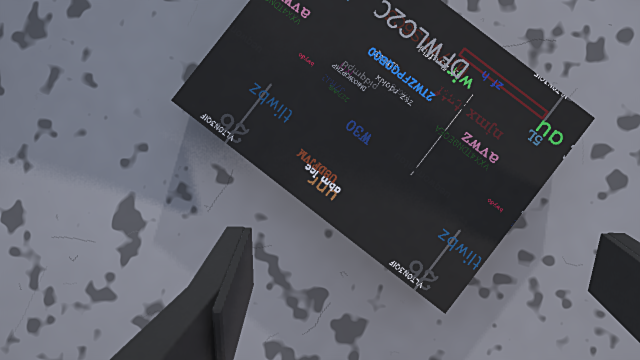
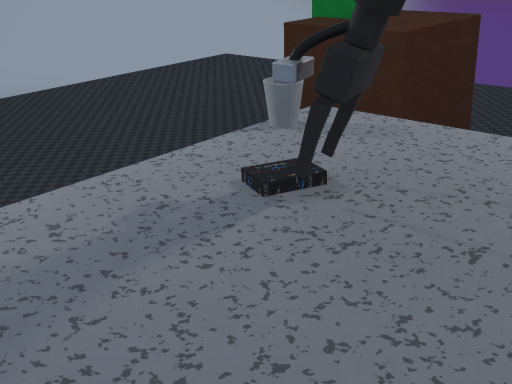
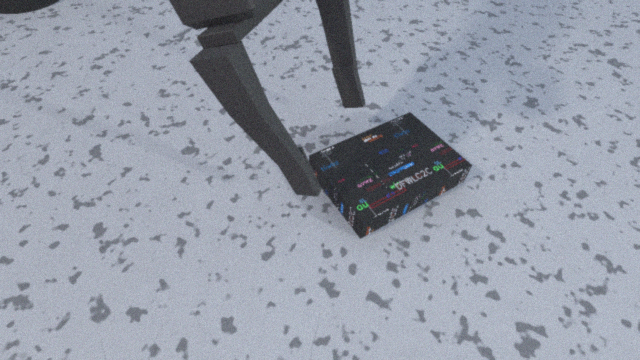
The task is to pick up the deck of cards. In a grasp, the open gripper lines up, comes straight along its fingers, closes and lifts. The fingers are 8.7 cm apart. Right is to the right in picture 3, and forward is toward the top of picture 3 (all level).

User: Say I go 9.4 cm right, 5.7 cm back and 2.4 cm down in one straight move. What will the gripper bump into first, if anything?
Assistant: The deck of cards
